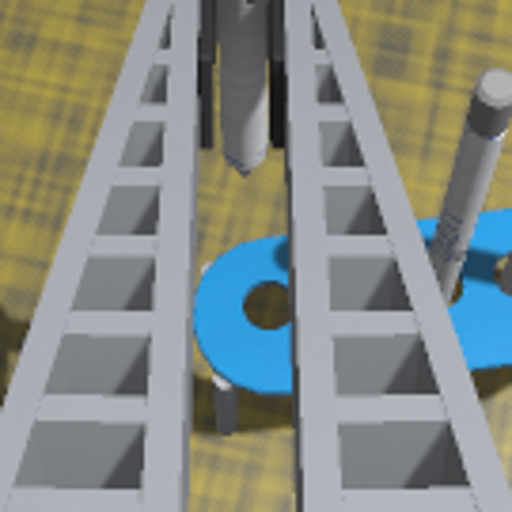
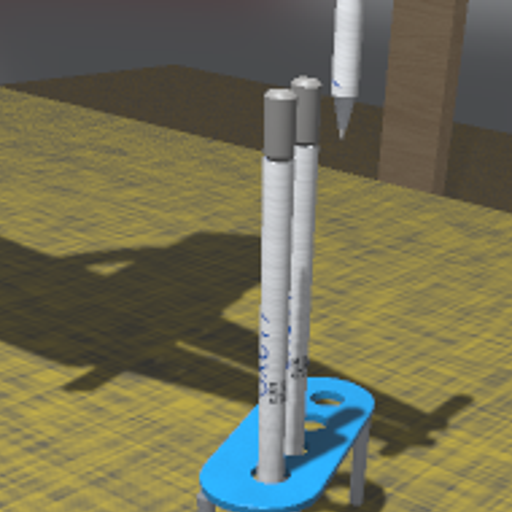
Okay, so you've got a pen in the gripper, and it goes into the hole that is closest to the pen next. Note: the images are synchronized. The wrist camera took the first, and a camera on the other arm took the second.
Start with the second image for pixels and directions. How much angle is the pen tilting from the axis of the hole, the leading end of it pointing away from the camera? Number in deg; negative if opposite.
0
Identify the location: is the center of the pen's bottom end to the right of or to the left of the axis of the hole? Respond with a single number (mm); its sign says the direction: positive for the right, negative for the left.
-0.8
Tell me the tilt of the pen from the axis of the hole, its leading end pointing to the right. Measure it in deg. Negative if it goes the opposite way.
0
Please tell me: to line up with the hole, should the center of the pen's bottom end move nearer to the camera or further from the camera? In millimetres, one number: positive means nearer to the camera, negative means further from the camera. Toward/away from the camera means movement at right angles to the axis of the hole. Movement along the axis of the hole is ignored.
+5.9
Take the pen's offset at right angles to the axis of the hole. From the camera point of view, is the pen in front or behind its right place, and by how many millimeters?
Behind, 5.9 mm
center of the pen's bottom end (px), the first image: (244, 176)
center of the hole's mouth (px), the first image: (269, 305)
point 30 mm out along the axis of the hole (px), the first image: (271, 254)
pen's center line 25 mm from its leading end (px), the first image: (243, 111)
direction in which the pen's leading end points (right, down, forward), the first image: [0.01, 0.51, 0.86]
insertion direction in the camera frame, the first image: [0.00, 0.51, 0.86]
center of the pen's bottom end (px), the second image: (341, 139)
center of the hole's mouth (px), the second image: (327, 398)
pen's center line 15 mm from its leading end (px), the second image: (345, 76)
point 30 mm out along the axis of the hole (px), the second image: (333, 305)
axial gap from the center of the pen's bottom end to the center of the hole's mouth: 74.1 mm
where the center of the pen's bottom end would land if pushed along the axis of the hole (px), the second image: (325, 390)
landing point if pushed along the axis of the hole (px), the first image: (244, 318)
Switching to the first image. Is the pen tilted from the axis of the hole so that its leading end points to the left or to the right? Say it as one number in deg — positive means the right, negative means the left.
0
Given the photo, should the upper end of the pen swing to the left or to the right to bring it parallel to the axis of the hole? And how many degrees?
0°
